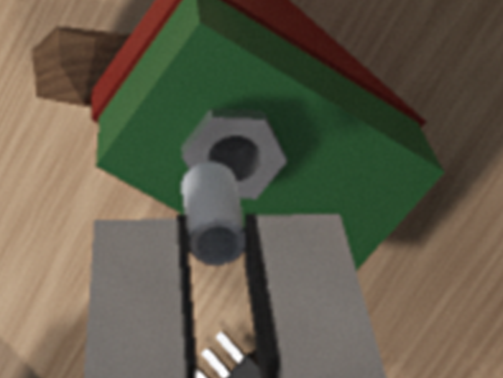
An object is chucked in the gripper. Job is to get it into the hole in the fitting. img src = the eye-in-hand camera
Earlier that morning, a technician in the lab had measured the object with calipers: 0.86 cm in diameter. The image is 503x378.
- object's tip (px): (209, 185)
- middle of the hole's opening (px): (234, 158)
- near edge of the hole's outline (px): (231, 135)
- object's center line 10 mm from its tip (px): (214, 222)
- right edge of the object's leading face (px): (235, 181)
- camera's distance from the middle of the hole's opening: 17.1 cm
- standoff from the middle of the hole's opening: 8 mm
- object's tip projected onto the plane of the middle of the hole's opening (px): (206, 159)
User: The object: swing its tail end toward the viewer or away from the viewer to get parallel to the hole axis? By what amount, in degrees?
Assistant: toward, 2 deg
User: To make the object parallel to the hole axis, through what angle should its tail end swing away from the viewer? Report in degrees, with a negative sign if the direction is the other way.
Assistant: -2
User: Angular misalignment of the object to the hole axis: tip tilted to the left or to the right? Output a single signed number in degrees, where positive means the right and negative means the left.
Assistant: -1
